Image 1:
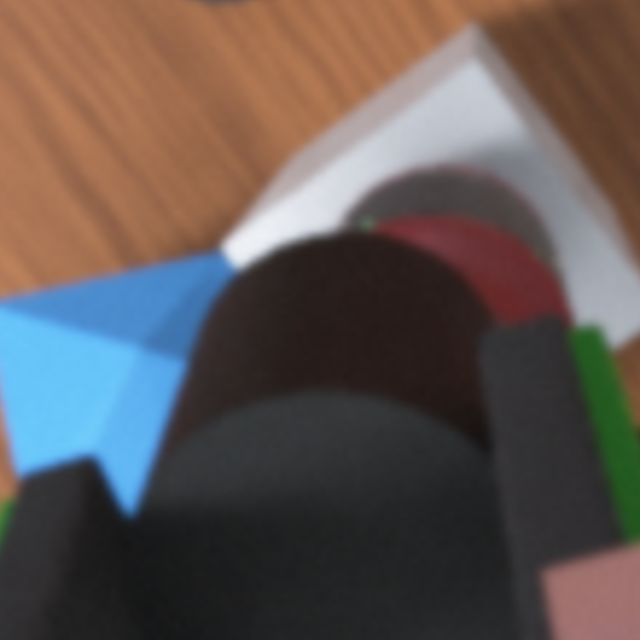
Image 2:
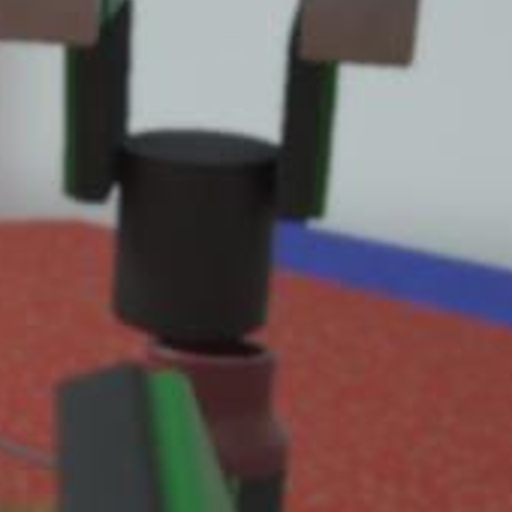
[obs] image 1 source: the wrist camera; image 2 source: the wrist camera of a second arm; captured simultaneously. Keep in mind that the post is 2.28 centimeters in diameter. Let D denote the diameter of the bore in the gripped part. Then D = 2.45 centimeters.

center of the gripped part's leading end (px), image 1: [349, 377]
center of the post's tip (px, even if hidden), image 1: [428, 416]
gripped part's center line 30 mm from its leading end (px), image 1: [331, 573]
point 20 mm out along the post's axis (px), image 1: [420, 507]
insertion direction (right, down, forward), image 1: [0.09, -0.22, 0.97]
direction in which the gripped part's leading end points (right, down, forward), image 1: [0.04, -0.34, 0.94]
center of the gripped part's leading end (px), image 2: [189, 314]
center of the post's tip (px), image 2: [211, 345]
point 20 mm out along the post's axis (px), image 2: [220, 231]
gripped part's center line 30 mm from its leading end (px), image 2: [200, 150]
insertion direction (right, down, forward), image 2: [-0.06, 0.99, 0.15]
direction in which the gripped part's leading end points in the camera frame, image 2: [-0.03, 0.96, 0.28]
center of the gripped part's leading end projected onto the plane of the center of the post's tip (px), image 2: [187, 334]
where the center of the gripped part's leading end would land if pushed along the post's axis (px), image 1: [353, 364]
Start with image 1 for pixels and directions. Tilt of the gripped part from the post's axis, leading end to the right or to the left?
left
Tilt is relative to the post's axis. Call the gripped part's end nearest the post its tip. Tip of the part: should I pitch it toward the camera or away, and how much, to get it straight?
Away, 7°
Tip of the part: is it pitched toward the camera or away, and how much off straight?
Toward, 7°
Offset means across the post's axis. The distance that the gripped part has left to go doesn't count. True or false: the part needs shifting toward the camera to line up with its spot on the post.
False
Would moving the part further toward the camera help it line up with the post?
No
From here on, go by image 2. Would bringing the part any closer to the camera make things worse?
No
